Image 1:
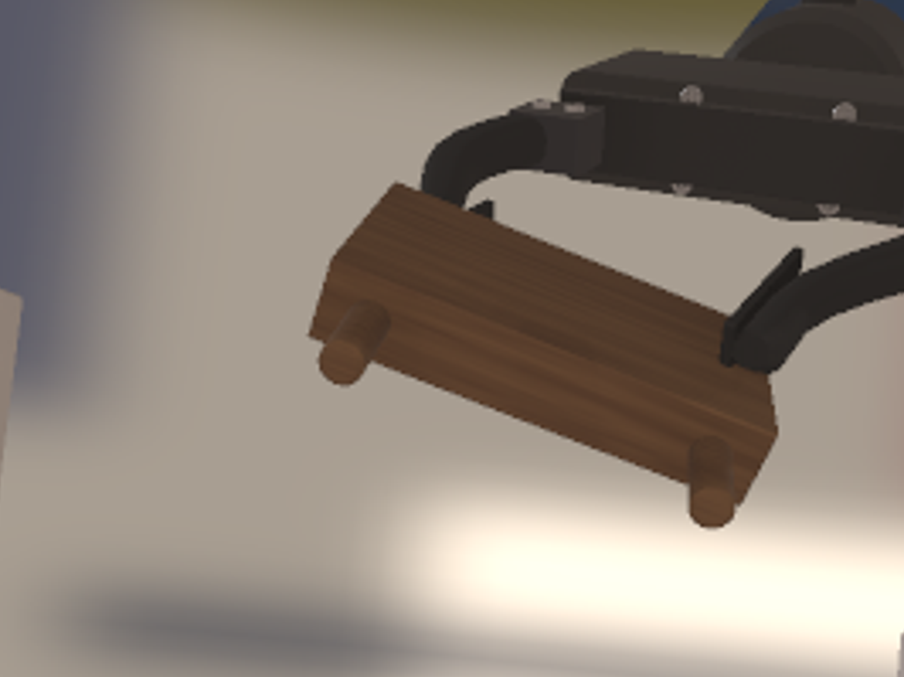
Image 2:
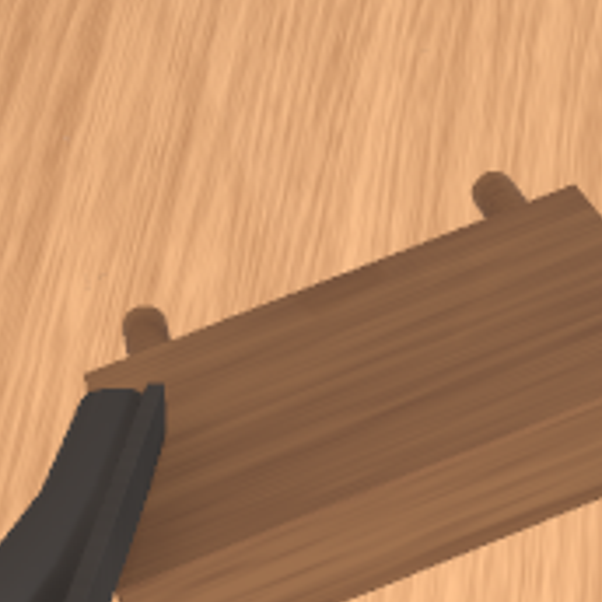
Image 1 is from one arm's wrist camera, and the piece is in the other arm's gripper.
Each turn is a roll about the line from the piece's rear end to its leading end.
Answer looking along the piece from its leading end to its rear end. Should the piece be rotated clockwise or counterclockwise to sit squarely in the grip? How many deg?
18° counterclockwise
